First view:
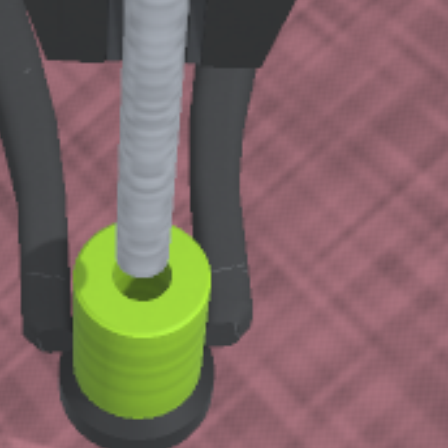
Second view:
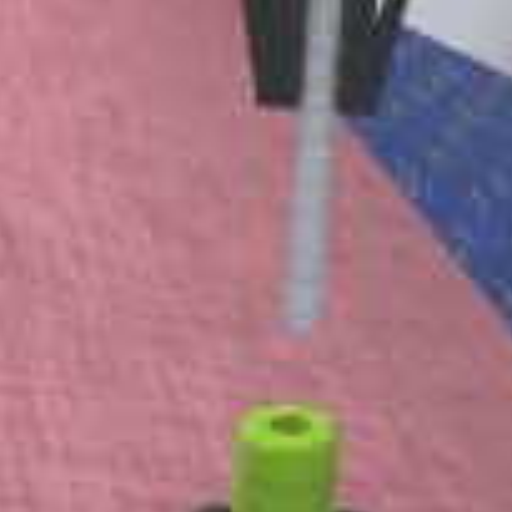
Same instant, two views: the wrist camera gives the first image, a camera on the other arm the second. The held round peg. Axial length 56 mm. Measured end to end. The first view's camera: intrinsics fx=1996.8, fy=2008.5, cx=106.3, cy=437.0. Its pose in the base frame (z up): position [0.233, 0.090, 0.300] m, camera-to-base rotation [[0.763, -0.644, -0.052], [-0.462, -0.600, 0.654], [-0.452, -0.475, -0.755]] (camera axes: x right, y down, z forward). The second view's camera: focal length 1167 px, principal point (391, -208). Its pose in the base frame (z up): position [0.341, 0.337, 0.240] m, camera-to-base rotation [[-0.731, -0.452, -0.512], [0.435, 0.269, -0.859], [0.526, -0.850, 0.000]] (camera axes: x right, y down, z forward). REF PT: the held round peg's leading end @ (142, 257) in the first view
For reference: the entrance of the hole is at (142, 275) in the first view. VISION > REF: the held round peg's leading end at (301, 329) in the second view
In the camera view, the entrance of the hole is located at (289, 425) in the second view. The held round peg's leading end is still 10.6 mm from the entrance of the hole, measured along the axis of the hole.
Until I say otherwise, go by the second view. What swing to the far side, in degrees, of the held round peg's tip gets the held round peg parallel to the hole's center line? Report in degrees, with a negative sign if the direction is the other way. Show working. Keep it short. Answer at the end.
If it were straight, the held round peg would be seen about 71° from end-on
It's seen about 71° from end-on
Its rear end leans 71 - 71 = 0°
Answer: 0
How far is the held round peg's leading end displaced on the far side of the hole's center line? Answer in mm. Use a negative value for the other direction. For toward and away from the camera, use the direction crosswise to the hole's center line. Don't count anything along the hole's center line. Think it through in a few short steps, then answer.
The second view: tip at (301, 329), hole at (289, 425)
The first view: tip at (142, 257), hole at (142, 275)
Let g be the gap along the axis, d the offset away from the second view's camera, and s the offset to the right in the second view
s ≈ 0.6 mm
In the second view it looks 11.5 mm out along the axis: 0.92 g + 0.38 d = 11.5
In the first view it looks 1.6 mm out along the axis: 0.52 g - 0.85 d - 0.09 s = 1.6
Solving: g = 10.6 mm, d = 4.6 mm
Answer: 4.6
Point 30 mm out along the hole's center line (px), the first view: (153, 82)
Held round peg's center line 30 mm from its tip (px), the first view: (154, 47)
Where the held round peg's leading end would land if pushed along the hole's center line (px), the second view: (295, 410)
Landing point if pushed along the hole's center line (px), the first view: (138, 316)
